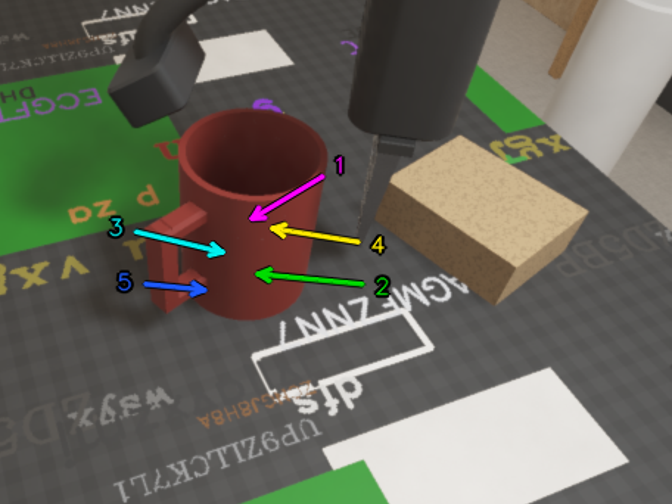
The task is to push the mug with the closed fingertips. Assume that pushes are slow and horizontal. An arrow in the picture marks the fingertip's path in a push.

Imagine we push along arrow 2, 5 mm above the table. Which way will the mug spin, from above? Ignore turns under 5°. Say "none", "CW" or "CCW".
none
